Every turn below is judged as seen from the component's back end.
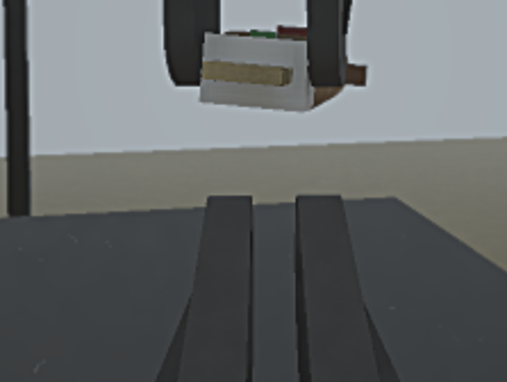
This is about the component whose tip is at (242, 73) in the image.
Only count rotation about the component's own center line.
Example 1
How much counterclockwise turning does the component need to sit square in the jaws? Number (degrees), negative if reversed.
-5
